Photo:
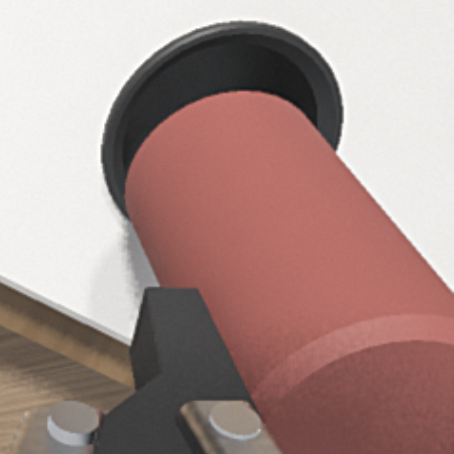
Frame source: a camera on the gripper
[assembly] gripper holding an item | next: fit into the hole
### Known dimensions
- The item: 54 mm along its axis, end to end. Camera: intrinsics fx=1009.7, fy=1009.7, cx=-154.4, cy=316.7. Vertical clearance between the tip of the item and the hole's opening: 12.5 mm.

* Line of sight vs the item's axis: 35°
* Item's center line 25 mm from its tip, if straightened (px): (284, 253)
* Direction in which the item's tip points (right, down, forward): [-0.01, -0.60, 0.80]
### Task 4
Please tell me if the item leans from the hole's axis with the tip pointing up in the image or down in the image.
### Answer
Up
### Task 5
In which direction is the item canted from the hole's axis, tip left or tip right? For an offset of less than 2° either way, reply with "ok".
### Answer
ok
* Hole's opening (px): (223, 143)
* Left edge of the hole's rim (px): (126, 144)
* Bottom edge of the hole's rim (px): (205, 231)
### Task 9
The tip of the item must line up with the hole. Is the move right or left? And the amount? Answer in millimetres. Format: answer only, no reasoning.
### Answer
5.1 mm right
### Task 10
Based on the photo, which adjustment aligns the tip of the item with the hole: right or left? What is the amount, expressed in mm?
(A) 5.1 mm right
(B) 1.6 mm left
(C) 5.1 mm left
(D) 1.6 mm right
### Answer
A
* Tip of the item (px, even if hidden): (217, 174)
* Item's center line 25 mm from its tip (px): (278, 272)
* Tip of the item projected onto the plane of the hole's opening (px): (191, 142)
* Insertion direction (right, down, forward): [-0.01, -0.52, 0.86]
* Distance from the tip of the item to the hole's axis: 5.1 mm
